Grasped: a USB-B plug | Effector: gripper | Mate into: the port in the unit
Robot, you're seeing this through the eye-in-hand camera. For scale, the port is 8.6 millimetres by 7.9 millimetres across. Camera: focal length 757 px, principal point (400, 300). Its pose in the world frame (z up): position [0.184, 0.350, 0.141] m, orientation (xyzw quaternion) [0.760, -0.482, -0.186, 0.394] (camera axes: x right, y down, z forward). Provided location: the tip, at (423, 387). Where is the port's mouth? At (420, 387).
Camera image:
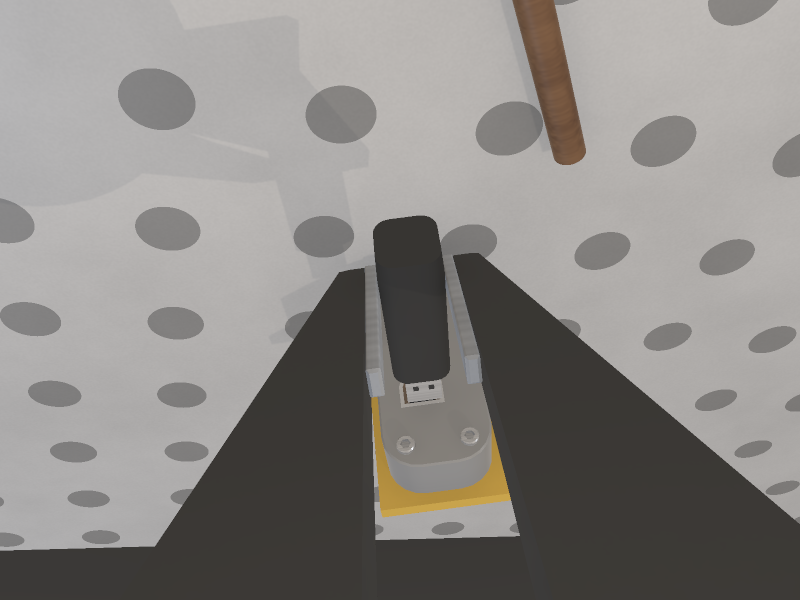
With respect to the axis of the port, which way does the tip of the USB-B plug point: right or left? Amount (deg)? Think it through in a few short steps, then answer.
Tip at (423, 387)
50 mm back along its center line: (406, 243)
If it were straight, that would be at (402, 244)
The difference has a component of 4.2 px right
At about 5.48 px/mm, that's 4.2 / 5.48 = 0.8 mm
Its rear end leans asin(0.8 / 50) = 1° that way, so its tip points left
Final answer: left, 1°
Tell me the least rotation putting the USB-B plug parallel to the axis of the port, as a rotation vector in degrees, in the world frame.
[0, 0, 1]
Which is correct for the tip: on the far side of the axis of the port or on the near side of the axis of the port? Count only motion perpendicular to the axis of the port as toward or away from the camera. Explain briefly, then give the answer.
Tip at (423, 387), port at (420, 387)
Gap along the axis ≈ 4.4 mm
Pushed straight in, it lands at (424, 397)
Its miss has a component of 10.1 px to the near side
Scale that way ≈ 3.59 px/mm
Offset = 10.1 / 3.59 = 2.8 mm
Final answer: near side
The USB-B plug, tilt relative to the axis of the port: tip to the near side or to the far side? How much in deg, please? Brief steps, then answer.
If it were straight, the USB-B plug would be seen about 32° from end-on
It's seen about 32° from end-on
Its rear end leans 32 - 32 = 0°
Final answer: 0°
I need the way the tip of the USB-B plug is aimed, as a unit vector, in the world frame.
[-0.84, -0.54, 0.00]
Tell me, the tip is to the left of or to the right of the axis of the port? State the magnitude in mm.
right, 0.6 mm
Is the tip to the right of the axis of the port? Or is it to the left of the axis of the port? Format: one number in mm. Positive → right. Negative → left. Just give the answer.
0.6
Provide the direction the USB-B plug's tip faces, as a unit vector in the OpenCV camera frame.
[0.08, 0.62, 0.78]
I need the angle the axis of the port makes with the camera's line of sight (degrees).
32°
